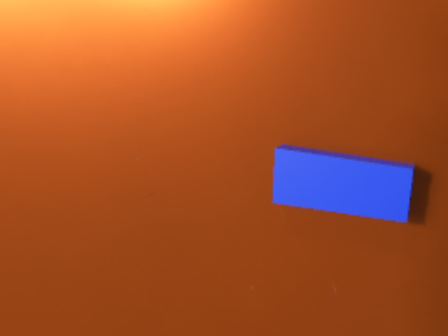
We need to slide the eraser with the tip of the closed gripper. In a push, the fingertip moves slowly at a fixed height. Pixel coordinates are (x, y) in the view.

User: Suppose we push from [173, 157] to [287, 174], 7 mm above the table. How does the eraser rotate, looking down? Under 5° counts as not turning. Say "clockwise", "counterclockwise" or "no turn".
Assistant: no turn
